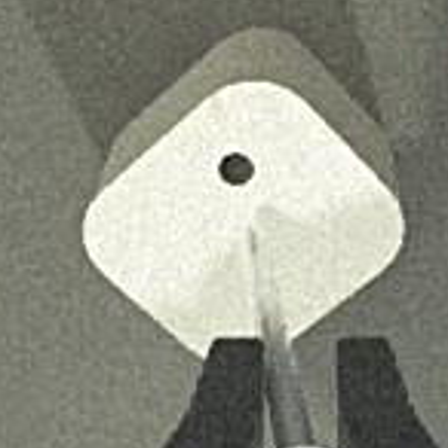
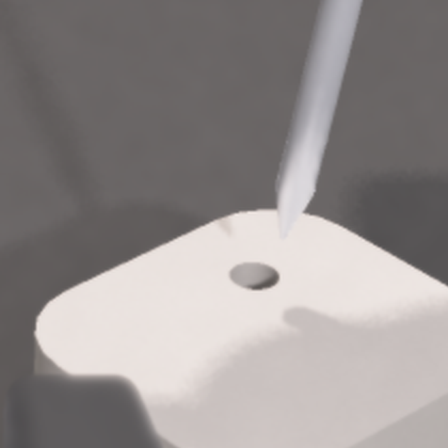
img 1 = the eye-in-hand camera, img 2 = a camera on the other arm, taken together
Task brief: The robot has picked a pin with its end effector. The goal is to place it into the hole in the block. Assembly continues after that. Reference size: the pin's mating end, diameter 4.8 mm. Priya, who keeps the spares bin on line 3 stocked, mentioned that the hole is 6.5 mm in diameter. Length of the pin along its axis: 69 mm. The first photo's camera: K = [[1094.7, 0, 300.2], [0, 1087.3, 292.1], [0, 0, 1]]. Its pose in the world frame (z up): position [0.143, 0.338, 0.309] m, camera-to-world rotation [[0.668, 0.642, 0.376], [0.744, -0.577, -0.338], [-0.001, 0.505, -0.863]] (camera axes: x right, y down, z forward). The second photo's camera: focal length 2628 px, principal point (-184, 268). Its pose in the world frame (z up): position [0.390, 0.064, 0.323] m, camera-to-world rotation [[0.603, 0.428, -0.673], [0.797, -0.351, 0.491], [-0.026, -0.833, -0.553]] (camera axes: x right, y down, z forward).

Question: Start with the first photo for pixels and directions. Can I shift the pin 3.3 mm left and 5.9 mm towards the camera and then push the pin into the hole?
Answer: No. Tilt the pin's back end 8 deg left, pivoting on its tip. Then make that move, and guide it straight in.
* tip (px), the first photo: (249, 226)
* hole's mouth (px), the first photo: (236, 169)
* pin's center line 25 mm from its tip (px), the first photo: (264, 299)
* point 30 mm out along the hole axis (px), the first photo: (226, 249)
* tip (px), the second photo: (282, 238)
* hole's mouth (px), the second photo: (254, 275)
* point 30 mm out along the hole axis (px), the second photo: (270, 74)
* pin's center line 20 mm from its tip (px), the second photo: (316, 101)
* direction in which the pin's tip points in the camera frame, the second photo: [-0.11, 0.82, 0.56]
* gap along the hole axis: 10.0 mm
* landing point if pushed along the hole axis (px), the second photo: (276, 303)
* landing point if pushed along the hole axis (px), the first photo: (251, 201)
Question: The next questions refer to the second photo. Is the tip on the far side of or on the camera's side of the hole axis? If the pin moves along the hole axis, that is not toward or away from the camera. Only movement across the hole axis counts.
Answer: camera's side
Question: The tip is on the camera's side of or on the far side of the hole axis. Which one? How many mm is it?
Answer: 6.0 mm to the camera's side
